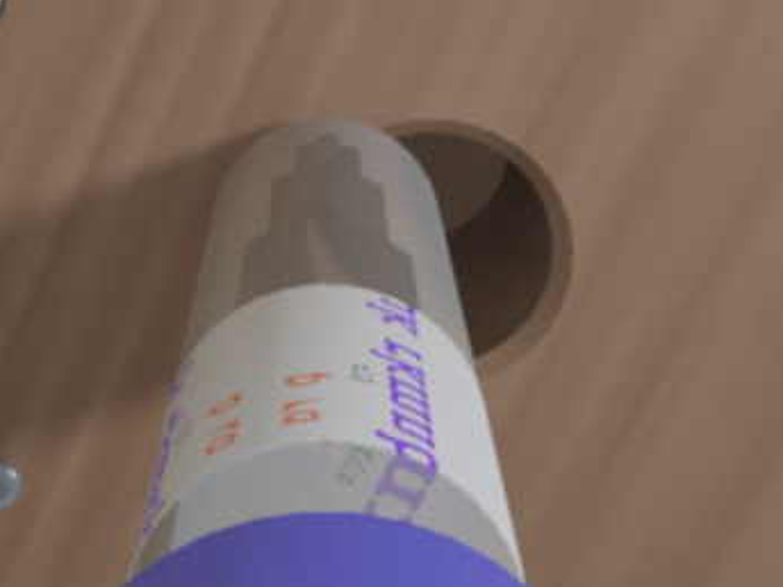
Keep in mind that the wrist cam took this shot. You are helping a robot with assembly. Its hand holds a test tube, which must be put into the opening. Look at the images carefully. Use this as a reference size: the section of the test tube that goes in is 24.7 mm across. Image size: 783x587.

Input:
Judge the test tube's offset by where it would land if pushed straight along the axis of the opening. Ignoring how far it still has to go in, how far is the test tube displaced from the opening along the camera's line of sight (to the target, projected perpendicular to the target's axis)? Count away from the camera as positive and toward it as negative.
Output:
-5.6 mm

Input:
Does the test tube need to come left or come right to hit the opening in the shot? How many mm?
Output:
Right, 11.1 mm
